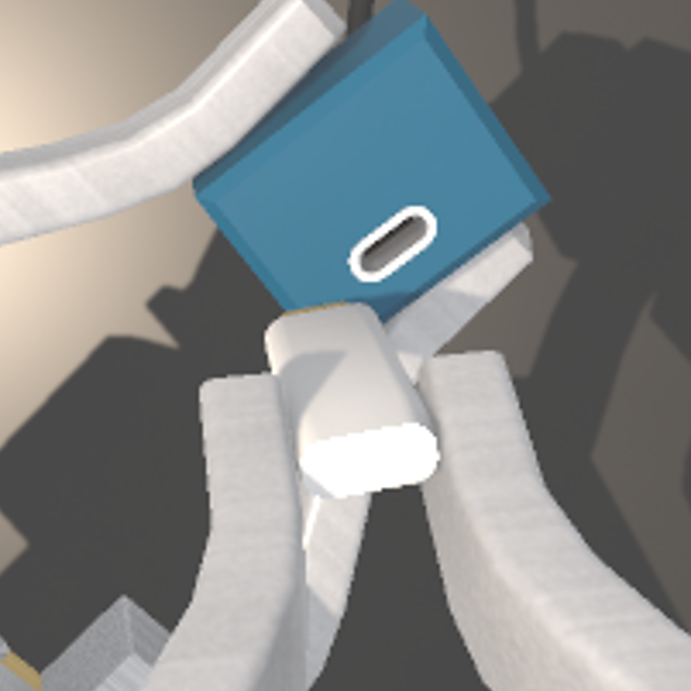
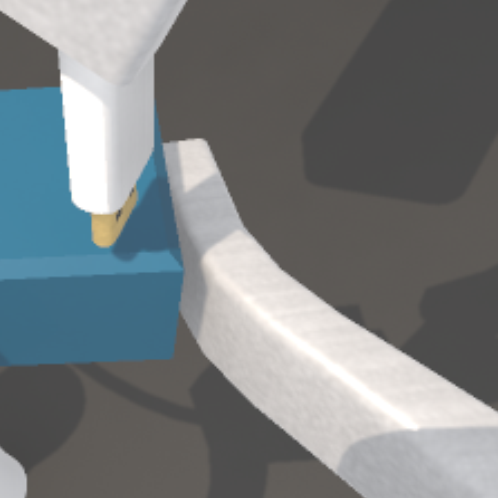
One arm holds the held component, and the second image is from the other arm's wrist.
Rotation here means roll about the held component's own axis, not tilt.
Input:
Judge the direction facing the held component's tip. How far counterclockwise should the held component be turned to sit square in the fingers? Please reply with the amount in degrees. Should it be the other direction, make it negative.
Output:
5
